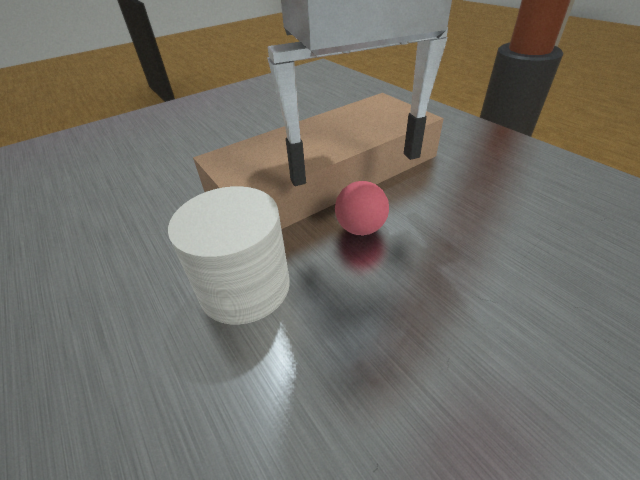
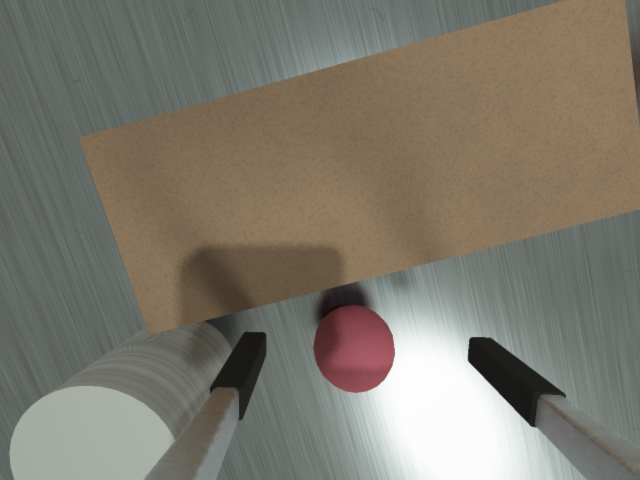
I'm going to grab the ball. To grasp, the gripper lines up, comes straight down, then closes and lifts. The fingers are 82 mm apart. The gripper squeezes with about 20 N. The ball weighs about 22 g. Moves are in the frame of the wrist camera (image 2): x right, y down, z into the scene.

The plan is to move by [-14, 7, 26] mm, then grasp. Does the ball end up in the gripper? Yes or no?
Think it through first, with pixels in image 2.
Open fingertips: [250, 337] and [411, 341]
Their height above the table: 22 mm
Way in: clear.
The fingers overlap it by 19 mm from their tips.
Width at the pads: 40 mm
Once gripped, the pads press on it about 10° from head-on.
Weight: about 22 g
Center of mass: [353, 346], 4 mm horizontally from the middle of where it's gripped
The pads can hold that.
Answer: Yes

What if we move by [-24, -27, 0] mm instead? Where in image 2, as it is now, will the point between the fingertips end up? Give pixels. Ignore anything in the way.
[307, 279]

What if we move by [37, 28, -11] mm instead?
[473, 433]
